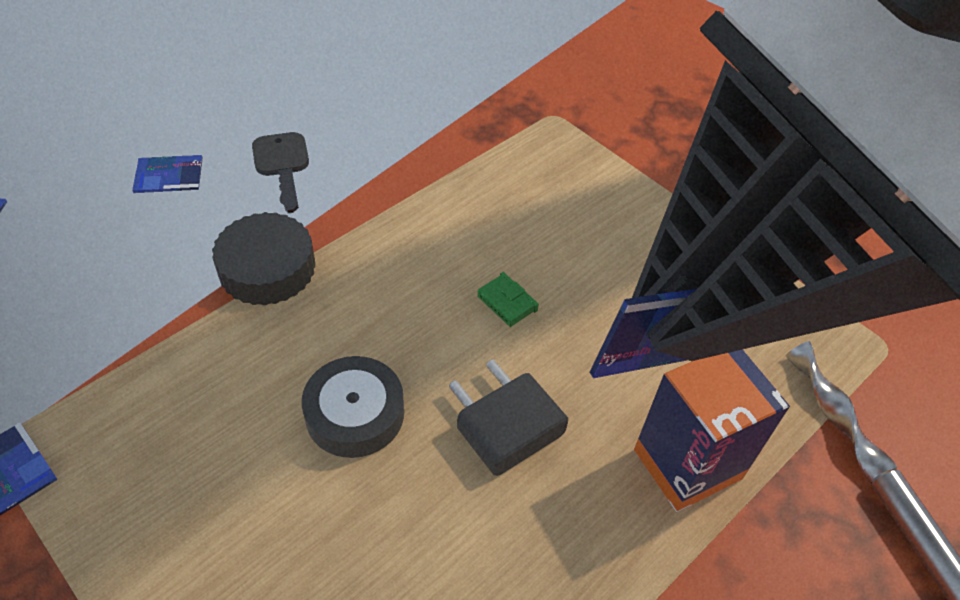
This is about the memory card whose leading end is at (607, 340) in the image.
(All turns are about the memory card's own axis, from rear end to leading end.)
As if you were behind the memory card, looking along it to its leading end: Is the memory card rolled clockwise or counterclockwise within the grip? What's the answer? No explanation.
clockwise
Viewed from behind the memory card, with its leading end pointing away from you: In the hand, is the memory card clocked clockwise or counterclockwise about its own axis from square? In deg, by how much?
4.2° clockwise
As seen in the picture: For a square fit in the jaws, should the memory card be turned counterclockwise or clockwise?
clockwise
